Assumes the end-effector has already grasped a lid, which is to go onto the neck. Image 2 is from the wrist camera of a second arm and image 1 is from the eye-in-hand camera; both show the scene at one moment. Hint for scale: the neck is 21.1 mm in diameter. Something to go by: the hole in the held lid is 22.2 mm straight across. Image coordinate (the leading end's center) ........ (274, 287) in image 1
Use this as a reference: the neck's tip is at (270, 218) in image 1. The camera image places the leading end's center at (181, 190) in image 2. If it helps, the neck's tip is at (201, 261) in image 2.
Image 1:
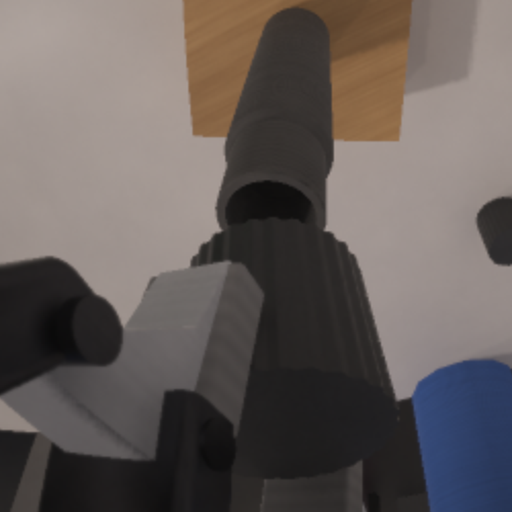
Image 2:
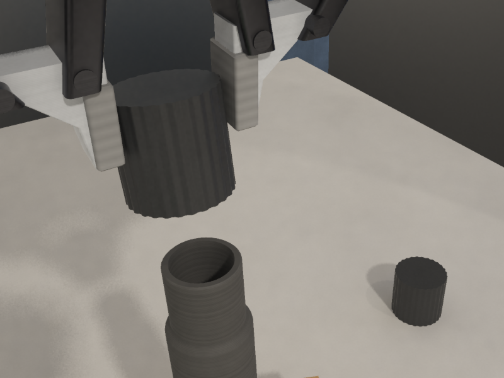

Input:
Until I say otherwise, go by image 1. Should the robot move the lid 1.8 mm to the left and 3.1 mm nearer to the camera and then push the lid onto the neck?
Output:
Not yet. That move goes the wrong way. Tilt the lid's tail end 5° to the left and 3° further from the camera, pivoting on its leading end. Shift the lid 1.8 mm to the left and 3.1 mm further from the camera. Then guide it straight on.
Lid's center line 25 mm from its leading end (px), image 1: (285, 425)
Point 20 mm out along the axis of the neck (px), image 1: (261, 296)
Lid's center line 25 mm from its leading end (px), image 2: (162, 91)
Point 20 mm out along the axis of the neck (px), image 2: (193, 195)
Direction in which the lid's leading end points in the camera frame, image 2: [0.11, 0.89, 0.45]
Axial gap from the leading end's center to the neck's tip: 20.5 mm
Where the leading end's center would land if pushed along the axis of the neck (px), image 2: (190, 257)
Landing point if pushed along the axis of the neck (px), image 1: (282, 206)
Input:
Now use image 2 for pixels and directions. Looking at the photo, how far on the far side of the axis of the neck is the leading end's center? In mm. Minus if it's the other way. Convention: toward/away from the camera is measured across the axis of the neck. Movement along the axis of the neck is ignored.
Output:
2.3
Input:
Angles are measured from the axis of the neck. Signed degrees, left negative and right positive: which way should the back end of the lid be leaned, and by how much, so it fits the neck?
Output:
+3°
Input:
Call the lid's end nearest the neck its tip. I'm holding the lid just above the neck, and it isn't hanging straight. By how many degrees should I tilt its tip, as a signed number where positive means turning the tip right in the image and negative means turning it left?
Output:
-3°
